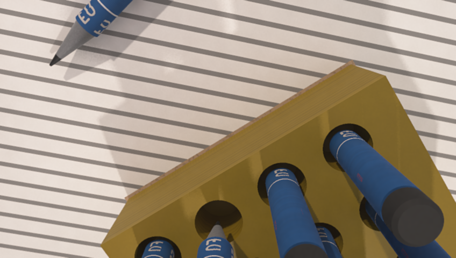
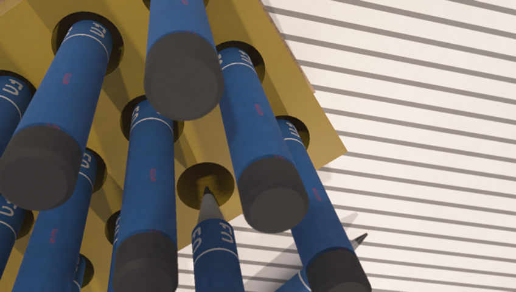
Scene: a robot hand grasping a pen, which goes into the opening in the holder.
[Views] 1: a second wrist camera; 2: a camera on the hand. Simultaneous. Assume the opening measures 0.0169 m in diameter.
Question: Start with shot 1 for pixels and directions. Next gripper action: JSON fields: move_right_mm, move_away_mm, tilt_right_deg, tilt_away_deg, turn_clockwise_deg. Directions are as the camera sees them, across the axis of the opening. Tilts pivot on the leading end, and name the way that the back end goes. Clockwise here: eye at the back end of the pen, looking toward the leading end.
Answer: {"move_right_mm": 0.3, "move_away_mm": 0.2, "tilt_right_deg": 0, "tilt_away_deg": 0, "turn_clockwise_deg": 0}
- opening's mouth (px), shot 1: (218, 222)
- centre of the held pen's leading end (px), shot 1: (218, 222)
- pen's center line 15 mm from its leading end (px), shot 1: (216, 242)
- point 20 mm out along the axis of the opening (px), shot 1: (216, 250)
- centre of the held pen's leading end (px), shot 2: (206, 187)
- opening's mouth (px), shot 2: (205, 186)
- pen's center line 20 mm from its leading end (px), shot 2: (212, 231)
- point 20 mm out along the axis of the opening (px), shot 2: (211, 230)
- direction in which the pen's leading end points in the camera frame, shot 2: [-0.16, -0.48, 0.86]
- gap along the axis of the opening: 0 mm
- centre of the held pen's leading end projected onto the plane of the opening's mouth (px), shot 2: (206, 187)
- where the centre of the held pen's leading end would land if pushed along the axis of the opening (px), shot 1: (218, 222)
